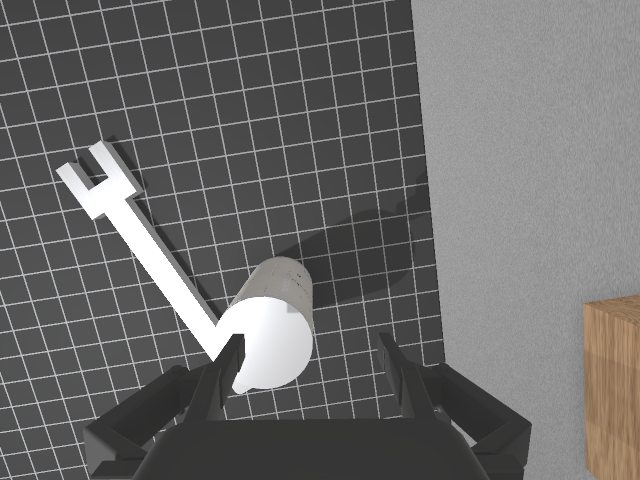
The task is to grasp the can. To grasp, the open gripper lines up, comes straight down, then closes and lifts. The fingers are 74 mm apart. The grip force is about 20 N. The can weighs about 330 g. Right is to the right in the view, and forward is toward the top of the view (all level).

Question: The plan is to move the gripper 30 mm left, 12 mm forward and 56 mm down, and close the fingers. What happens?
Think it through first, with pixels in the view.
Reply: Open fingertips: (218, 291) and (320, 291)
Their height above the table: 99 mm
Way in: clear.
The fingers overlap it by 23 mm from their tips.
They meet a corner or a slope.
That's too steep for friction to hold.
Answer: It slips out as the fingers close.

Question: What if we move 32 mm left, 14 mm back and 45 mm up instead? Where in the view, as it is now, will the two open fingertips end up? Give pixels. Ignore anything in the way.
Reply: (147, 429) and (323, 427)

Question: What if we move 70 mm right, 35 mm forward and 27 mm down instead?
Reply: (364, 271) and (480, 271)

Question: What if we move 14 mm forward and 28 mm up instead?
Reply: (230, 347) and (390, 346)

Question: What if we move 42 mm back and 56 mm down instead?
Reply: (262, 360) and (360, 360)
